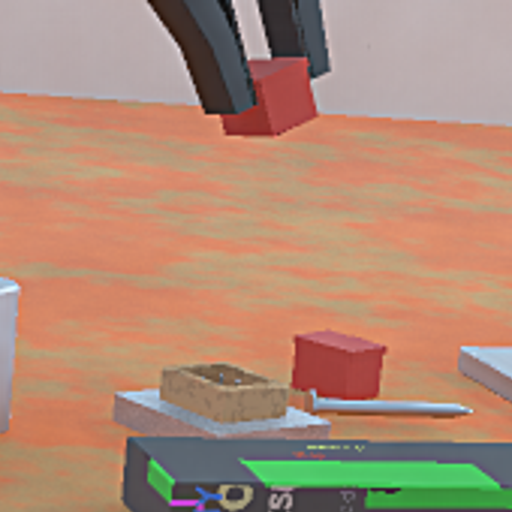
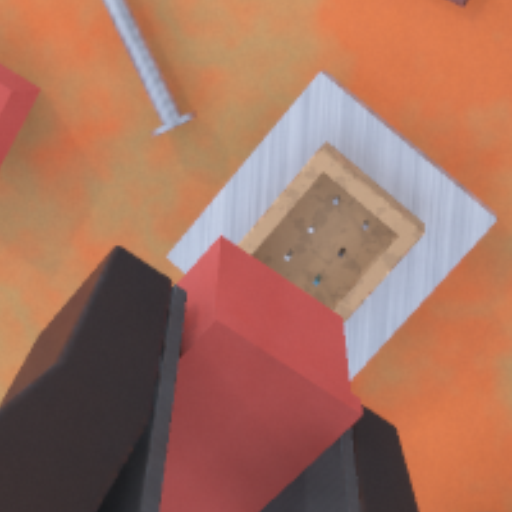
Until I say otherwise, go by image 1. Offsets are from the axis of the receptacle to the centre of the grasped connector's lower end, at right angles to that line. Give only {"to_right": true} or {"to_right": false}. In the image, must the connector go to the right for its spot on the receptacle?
{"to_right": false}

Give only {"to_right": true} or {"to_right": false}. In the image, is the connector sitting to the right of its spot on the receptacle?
{"to_right": true}

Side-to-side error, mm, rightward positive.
5.0 mm

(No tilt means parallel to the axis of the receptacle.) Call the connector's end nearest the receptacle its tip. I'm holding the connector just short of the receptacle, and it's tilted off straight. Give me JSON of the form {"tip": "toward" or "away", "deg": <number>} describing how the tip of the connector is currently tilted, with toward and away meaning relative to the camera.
{"tip": "away", "deg": 6}

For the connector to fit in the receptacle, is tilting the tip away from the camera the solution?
No

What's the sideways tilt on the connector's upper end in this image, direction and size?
Left, 20°

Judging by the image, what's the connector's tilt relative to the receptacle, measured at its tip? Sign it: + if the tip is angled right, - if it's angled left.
20°

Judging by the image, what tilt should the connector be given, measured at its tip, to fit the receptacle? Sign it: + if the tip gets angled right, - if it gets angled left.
-20°

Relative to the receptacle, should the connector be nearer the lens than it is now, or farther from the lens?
Nearer
